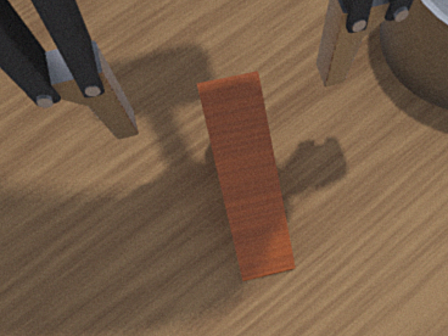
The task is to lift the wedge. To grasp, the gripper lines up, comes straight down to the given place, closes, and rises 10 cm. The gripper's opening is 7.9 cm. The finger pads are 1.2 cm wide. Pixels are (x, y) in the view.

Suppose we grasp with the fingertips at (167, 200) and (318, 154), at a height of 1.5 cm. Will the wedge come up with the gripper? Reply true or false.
true
